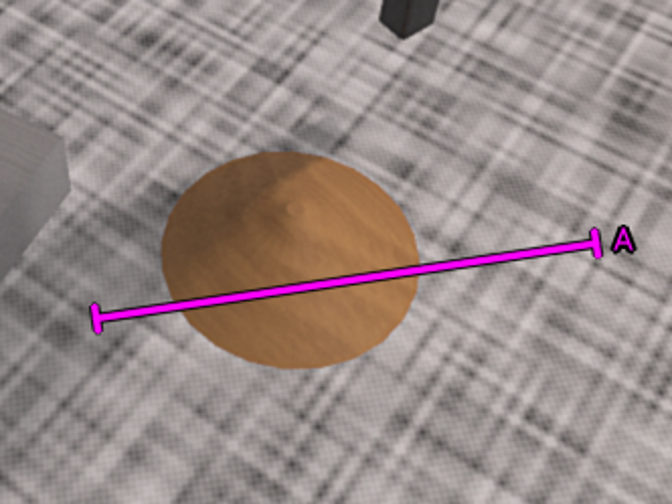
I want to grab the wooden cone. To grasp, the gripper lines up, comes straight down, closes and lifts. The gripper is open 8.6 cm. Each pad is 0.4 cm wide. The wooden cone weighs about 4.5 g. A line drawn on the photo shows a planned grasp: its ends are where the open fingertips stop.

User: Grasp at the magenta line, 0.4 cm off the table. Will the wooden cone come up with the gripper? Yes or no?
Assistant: No
